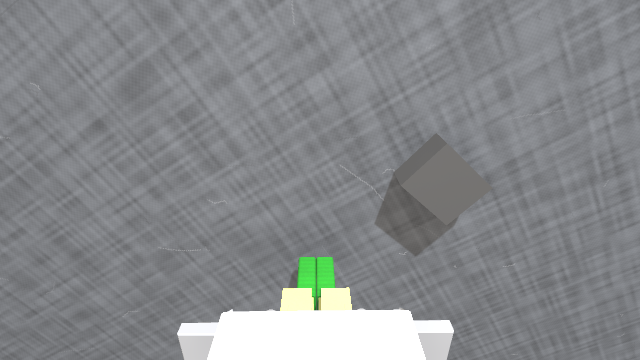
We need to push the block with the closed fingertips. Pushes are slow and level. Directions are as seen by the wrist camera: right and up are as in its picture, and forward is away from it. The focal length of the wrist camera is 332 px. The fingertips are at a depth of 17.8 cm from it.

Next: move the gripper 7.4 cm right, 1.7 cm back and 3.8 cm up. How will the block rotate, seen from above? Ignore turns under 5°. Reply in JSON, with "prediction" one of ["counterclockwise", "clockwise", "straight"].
{"prediction": "counterclockwise"}

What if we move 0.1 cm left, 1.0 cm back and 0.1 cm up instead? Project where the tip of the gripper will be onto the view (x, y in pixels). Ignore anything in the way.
(313, 268)
